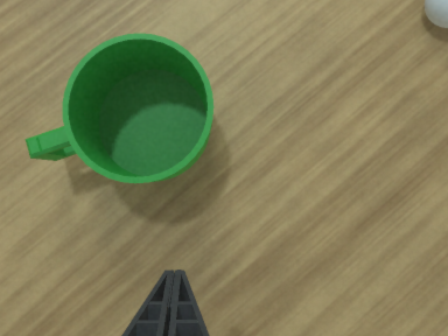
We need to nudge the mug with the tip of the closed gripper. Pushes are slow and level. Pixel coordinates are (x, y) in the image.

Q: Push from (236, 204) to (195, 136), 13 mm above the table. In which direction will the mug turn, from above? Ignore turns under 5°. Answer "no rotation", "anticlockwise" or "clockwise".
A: anticlockwise
